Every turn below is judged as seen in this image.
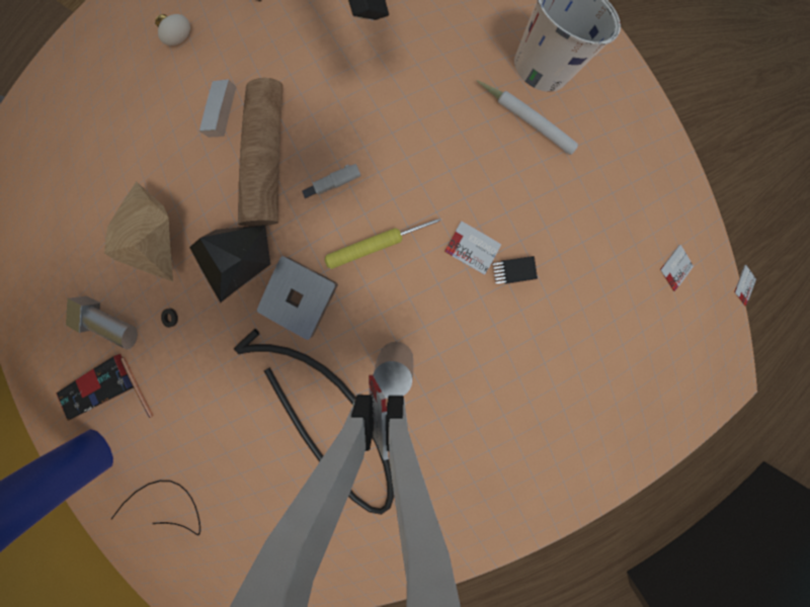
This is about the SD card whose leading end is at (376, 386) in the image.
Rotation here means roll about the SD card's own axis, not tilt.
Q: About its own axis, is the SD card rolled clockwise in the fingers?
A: no
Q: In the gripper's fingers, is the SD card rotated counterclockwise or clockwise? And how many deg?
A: counterclockwise, 19 degrees
